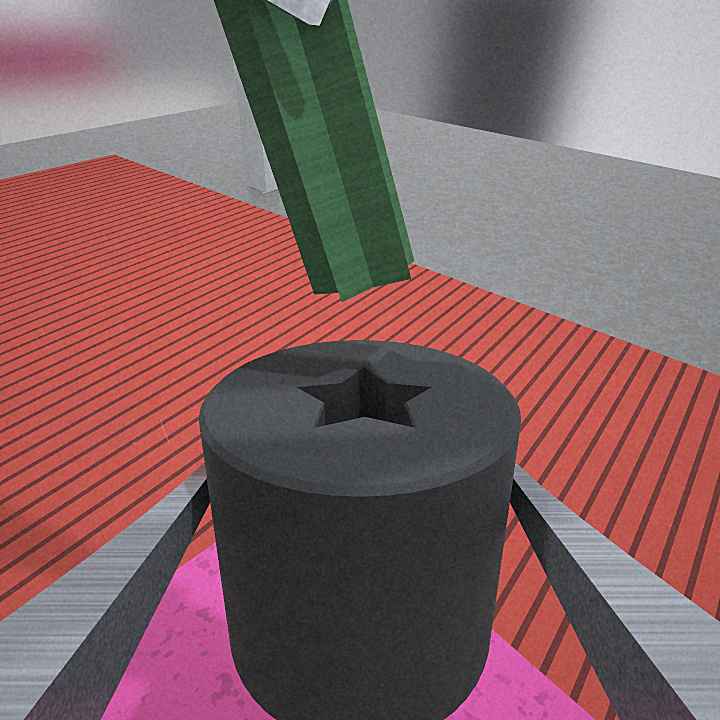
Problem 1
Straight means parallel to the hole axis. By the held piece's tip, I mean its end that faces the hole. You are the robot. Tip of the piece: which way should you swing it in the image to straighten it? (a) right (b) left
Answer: b
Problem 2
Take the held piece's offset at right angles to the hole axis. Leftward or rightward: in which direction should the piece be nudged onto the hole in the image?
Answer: Leftward
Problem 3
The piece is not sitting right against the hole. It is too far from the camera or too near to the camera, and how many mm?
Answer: Too far from the camera, by 20.8 mm.
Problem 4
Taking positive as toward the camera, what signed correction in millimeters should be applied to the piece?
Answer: +20.8 mm
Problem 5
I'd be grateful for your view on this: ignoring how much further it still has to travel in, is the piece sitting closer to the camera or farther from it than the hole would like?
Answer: farther
